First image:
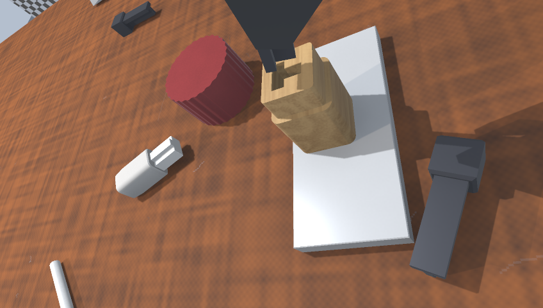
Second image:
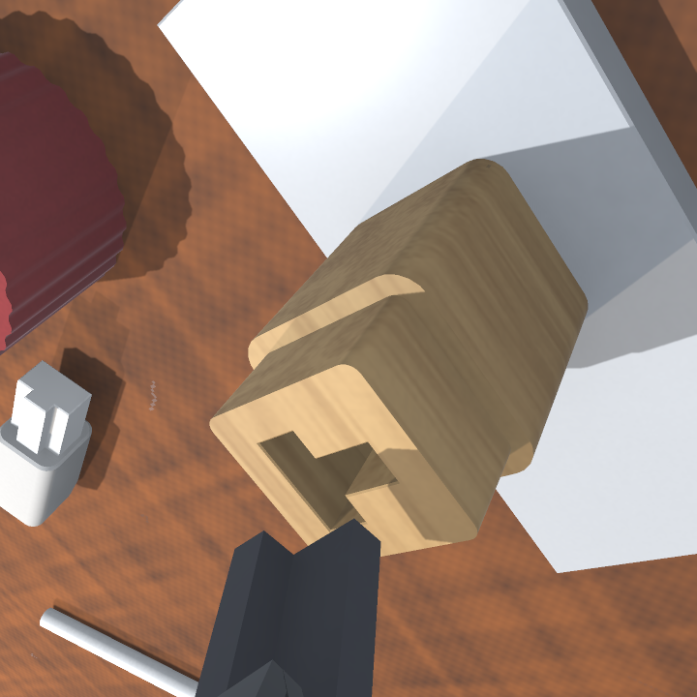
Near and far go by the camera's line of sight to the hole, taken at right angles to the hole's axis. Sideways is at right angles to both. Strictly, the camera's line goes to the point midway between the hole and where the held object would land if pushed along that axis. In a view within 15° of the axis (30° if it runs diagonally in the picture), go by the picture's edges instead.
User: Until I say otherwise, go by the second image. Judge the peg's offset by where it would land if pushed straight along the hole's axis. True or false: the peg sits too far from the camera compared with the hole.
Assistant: False
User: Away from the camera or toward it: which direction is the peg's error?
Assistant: Toward the camera.
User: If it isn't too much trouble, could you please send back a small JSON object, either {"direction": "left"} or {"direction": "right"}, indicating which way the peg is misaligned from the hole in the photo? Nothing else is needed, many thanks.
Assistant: {"direction": "right"}
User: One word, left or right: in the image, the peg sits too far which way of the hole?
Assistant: right
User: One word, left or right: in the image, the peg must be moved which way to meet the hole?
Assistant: left
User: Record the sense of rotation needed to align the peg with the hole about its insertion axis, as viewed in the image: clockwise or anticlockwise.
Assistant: clockwise
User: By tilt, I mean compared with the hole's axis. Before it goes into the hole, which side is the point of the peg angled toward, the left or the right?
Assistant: It's angled toward the left.
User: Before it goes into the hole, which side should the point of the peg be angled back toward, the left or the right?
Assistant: It should be angled back toward the right.
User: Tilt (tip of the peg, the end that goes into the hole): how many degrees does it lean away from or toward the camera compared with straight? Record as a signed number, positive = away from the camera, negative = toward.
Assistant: 13°
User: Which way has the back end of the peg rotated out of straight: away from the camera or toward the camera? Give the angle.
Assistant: Toward the camera, 13°
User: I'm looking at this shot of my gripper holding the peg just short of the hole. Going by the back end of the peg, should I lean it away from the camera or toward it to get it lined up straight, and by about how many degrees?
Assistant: Away from the camera, 13°
